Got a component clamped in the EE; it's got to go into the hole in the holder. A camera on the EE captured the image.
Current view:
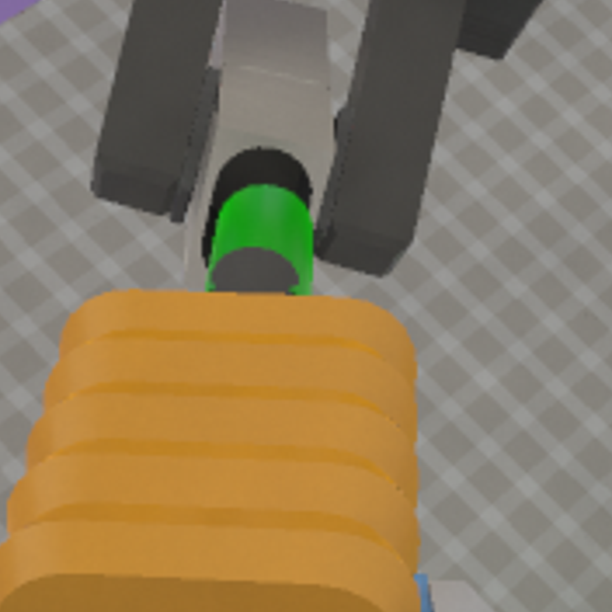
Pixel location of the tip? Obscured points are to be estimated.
(265, 257)
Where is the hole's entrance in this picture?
(256, 221)
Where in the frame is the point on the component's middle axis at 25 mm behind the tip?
(250, 366)
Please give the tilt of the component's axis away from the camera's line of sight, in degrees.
28
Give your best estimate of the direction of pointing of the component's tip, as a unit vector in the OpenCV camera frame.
[0.07, -0.67, 0.74]
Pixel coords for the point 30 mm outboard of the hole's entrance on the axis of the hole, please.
(253, 339)
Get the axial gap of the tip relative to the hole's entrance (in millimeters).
20.3
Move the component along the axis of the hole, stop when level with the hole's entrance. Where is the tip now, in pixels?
(266, 182)
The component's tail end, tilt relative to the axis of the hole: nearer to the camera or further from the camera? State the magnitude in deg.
1° nearer
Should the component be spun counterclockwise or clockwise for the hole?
Clockwise
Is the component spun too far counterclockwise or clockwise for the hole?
Counterclockwise
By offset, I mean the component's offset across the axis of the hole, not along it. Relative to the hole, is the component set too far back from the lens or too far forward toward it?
Too far forward toward the lens, 5.6 mm.
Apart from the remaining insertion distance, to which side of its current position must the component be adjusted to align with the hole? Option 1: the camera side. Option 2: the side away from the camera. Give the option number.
2
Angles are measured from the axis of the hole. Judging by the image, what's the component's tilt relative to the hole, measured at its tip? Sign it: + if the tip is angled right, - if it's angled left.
3°
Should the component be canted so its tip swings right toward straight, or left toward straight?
Left
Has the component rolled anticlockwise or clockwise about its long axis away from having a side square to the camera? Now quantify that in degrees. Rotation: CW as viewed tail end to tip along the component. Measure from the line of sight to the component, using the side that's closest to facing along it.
7° anticlockwise
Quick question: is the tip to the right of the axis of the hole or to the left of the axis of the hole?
right
